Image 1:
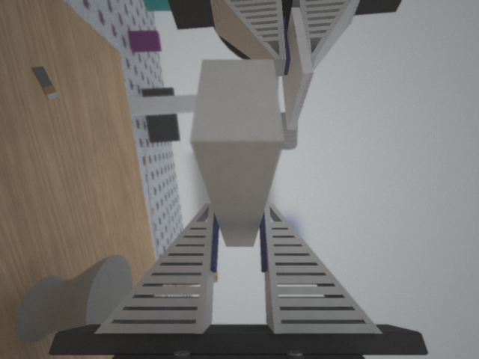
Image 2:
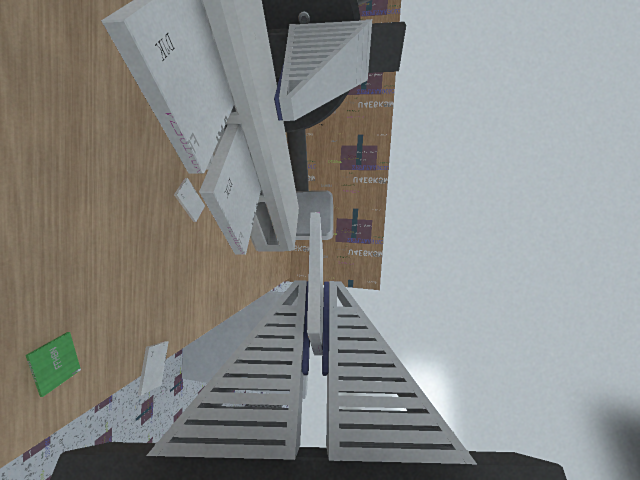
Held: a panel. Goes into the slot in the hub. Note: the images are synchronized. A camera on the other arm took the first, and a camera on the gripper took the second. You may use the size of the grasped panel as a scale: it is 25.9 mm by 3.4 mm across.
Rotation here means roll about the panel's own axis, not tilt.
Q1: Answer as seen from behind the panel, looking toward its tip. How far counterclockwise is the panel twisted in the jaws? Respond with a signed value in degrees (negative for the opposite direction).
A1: +4
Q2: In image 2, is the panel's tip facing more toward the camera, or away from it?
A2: away
